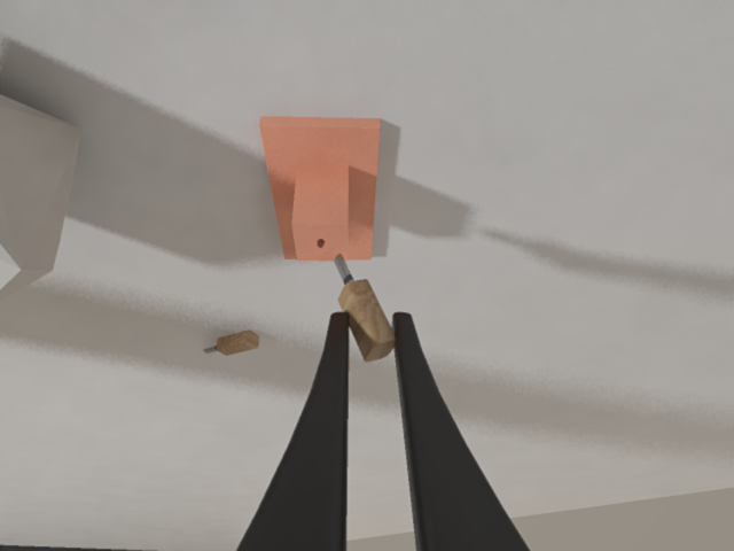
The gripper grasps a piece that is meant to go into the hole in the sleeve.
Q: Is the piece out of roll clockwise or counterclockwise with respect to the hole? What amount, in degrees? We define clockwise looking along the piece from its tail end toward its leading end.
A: Can't tell exactly from this view: probably between 31 degrees clockwise and 2 degrees clockwise. I'd look again from closer, or from another side.
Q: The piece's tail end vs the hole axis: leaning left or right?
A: Right
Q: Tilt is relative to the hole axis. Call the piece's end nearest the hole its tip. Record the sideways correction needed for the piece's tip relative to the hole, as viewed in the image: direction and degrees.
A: Right, 22°
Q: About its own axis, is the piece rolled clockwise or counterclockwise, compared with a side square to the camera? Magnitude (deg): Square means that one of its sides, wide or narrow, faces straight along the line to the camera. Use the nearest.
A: Can't tell exactly from this view: somewhere between 52 degrees clockwise and 22 degrees clockwise. A closer look or another angle would help.
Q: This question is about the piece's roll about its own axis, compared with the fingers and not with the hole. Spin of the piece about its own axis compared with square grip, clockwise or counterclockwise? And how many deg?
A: Can't tell exactly from this view: probably between 24 degrees clockwise and 5 degrees counterclockwise. A closer look or another angle would help.
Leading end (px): (337, 258)
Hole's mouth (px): (321, 243)
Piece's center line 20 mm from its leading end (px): (363, 313)
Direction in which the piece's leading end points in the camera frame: [-0.39, -0.79, 0.47]
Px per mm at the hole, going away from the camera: 2.0
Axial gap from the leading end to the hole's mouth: 5.3 mm
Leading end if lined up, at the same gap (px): (320, 258)
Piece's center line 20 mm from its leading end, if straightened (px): (336, 317)
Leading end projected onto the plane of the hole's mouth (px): (338, 243)
